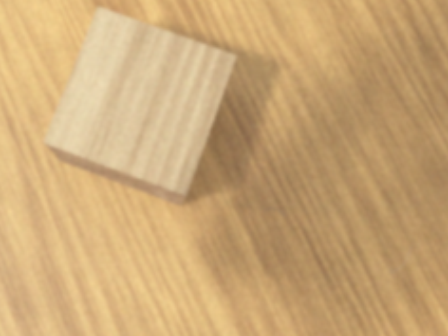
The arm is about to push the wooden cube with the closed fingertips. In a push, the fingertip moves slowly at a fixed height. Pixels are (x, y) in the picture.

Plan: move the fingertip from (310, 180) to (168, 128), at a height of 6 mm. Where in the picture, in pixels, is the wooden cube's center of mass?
(141, 112)

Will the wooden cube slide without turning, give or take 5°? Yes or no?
Yes
